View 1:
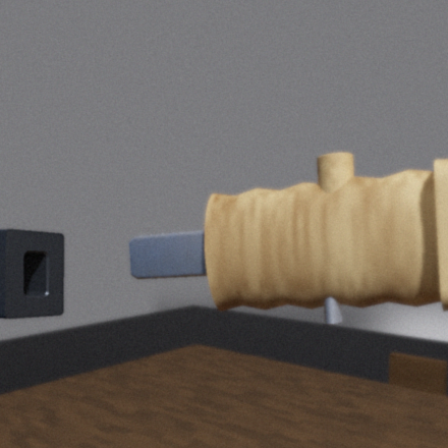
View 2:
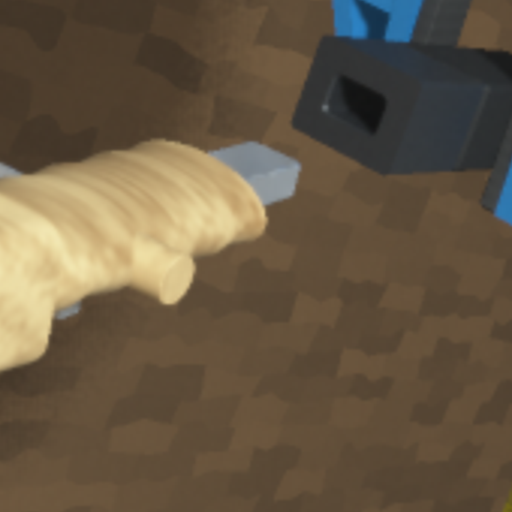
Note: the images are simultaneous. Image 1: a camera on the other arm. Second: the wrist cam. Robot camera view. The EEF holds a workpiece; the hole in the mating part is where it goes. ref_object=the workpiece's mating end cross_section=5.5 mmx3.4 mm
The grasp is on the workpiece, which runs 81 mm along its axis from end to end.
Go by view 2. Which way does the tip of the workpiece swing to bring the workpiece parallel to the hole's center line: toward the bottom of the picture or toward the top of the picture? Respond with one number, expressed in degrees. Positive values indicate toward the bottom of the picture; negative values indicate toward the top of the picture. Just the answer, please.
8.2
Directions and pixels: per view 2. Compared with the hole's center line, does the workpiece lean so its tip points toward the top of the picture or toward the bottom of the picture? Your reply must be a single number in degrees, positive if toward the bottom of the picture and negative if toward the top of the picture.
-8.2
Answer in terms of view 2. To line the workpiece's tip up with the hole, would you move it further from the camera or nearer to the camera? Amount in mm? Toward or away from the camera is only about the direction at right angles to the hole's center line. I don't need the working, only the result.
0 mm
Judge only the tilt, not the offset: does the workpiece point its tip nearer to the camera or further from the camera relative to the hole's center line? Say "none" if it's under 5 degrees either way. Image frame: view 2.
none
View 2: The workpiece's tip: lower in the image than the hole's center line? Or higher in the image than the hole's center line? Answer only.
Lower
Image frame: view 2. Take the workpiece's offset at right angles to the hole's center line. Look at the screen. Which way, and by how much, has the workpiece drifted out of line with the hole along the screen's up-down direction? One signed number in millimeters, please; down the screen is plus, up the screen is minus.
+6 mm
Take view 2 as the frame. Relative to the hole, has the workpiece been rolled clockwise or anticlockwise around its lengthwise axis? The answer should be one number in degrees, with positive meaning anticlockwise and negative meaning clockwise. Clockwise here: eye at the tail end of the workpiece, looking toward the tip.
2.9
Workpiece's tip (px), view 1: [136, 258]
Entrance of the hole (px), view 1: [36, 274]
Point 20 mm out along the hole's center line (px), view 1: [149, 275]
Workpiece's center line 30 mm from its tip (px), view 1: [370, 241]
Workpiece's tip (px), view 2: [275, 167]
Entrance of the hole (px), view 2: [354, 104]
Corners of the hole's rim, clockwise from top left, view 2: [336, 74], [386, 99], [372, 136], [323, 110]
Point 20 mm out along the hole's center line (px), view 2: [230, 102]
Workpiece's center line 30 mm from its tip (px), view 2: [42, 238]
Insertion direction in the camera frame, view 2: [0.45, -0.11, 0.89]
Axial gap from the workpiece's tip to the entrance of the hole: 13 mm
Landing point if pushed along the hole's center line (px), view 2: [354, 164]
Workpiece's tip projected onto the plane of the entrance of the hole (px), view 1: [66, 259]
